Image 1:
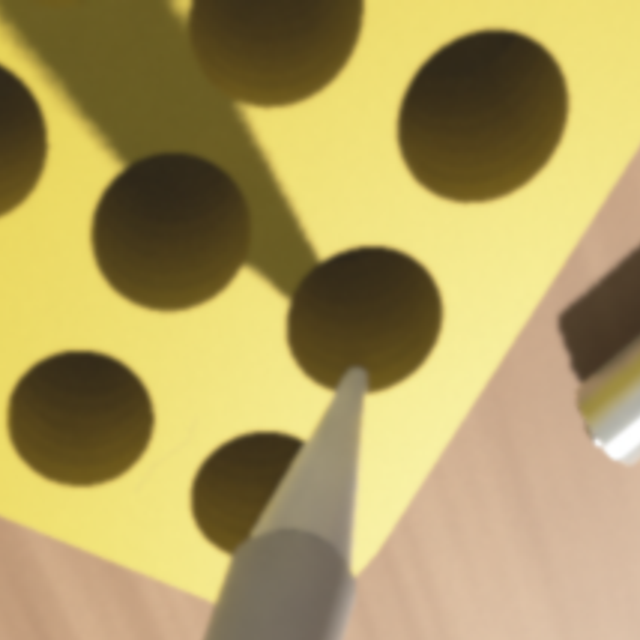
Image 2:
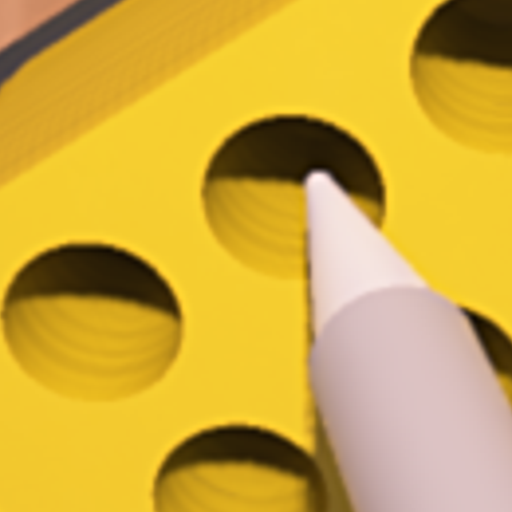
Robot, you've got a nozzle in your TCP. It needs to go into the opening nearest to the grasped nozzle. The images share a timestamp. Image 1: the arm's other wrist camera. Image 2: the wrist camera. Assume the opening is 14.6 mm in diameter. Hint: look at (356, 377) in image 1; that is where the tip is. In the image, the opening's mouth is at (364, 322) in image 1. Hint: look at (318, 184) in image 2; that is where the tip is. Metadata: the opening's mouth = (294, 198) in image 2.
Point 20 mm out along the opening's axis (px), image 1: (376, 434)
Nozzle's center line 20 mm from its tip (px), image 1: (312, 517)
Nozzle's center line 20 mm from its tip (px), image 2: (367, 302)
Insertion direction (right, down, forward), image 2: [-0.03, -0.36, 0.93]
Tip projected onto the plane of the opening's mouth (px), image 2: (322, 166)
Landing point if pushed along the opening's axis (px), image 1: (354, 359)
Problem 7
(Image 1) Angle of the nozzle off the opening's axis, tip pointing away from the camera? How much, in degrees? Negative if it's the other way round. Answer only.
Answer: -6
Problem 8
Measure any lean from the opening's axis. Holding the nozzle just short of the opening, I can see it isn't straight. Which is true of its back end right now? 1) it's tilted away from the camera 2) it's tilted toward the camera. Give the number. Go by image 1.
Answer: 1
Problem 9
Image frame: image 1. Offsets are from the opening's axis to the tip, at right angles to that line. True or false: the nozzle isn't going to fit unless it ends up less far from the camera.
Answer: True
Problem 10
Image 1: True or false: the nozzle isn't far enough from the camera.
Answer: False
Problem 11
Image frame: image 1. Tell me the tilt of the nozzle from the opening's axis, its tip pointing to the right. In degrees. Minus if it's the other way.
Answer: +15
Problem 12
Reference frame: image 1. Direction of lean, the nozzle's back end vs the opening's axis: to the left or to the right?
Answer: Left
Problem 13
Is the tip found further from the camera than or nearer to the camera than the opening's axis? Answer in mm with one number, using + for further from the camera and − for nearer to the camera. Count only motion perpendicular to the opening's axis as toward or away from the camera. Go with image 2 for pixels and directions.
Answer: -3.3
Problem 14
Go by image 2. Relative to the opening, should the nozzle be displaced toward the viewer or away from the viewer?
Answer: Away from the viewer
